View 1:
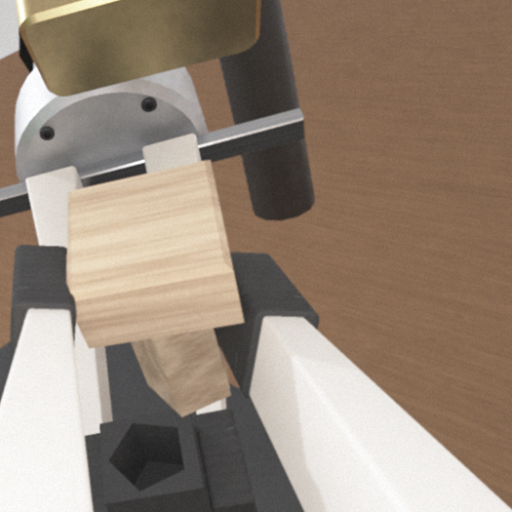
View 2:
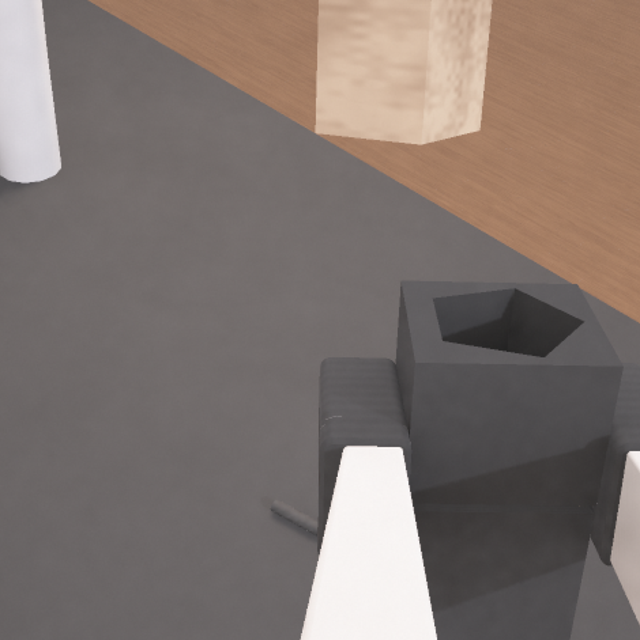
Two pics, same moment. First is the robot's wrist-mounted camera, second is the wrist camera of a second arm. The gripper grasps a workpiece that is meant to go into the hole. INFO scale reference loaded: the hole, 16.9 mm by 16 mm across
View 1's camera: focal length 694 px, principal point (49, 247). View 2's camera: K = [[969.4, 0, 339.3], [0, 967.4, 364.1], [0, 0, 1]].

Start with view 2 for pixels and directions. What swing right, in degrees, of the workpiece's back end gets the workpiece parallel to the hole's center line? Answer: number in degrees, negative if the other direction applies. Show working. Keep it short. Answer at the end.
Tip at (390, 126)
10 mm back along its center line: (396, 16)
If it were straight, that would be at (396, 17)
The difference has a component of 0.6 px left
At about 10.91 px/mm, that's 0.6 / 10.91 = 0.1 mm
Its back end leans asin(0.1 / 10) = 1° that way, so its tip points right
=> 1
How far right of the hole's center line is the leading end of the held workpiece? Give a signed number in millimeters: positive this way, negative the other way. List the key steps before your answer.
Tip at (390, 126), hole at (503, 320)
Gap along the axis ≈ 21.1 mm
Pushed straight in, it lands at (379, 322)
Its miss has a component of 122.9 px left
Scale that way ≈ 9.36 px/mm
Offset = 122.9 / 9.36 = 13.1 mm
=> -13.1
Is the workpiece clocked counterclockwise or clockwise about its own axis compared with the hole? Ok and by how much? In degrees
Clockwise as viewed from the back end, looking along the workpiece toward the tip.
Clockwise, 3 degrees
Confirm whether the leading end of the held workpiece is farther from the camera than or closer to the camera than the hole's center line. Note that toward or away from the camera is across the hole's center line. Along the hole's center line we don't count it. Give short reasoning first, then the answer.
View 2: tip at (390, 126), hole at (503, 320)
View 1: tip at (191, 378), hole at (148, 453)
Let g be the gap along the axis, d the offset away from view 2's camera, and s the offset to the right in view 2
s ≈ -13.1 mm
In view 2 it looks 17.3 mm out along the axis: 0.9 g + 0.43 d + 0.03 s = 17.3
In view 1 it looks 10.0 mm out along the axis: 0.55 g - 0.78 d + 0.31 s = 10.0
Solving: g = 21.1 mm, d = -3.1 mm
=> Closer
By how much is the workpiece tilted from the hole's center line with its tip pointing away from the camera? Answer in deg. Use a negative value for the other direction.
-5
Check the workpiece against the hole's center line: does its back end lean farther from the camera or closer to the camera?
Farther
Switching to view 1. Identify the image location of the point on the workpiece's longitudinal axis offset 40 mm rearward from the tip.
(146, 241)
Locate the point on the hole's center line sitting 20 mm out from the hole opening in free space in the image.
(126, 399)
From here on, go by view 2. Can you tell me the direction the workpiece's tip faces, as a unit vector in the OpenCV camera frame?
[-0.04, 0.91, 0.41]
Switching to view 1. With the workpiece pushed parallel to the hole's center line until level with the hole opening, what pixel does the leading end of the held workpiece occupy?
(208, 437)
